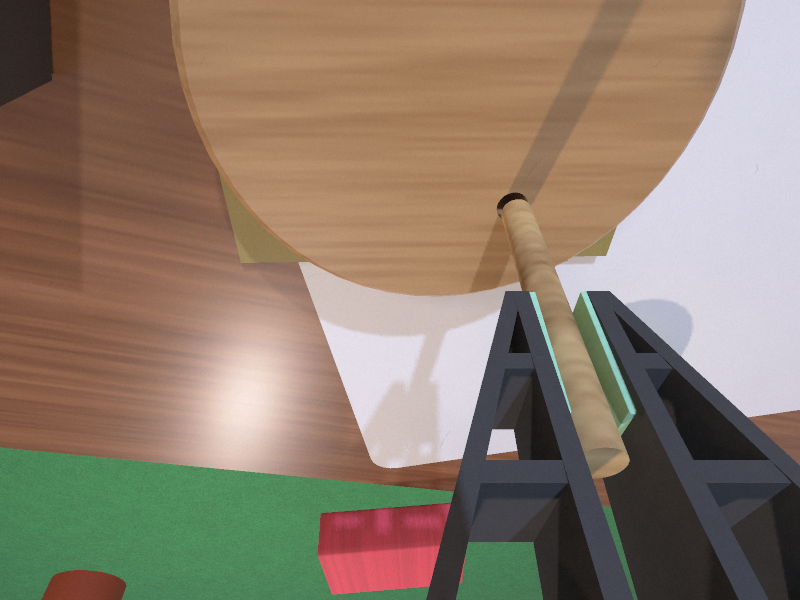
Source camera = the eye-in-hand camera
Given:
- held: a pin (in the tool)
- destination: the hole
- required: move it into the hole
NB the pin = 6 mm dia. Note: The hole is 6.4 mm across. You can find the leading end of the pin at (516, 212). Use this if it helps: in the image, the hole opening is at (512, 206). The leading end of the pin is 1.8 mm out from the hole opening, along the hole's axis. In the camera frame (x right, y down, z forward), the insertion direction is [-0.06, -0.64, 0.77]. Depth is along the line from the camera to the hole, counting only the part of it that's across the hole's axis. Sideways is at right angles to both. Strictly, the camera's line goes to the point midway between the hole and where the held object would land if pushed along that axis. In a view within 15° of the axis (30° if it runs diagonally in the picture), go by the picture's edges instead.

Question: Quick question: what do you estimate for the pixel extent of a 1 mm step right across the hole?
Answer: 5.1

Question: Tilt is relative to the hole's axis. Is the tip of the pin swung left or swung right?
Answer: It's swung right.

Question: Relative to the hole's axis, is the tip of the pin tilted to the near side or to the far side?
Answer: Far side

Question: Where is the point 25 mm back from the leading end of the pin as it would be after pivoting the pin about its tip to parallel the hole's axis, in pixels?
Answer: (556, 289)

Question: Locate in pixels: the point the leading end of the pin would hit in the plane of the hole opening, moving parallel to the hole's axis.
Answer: (514, 208)

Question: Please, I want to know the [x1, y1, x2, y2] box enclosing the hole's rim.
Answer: [496, 192, 527, 220]

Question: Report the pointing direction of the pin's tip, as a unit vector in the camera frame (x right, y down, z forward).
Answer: [0.03, -0.63, 0.77]

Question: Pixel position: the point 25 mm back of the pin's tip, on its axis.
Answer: (541, 288)

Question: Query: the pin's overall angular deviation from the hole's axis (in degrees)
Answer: 6
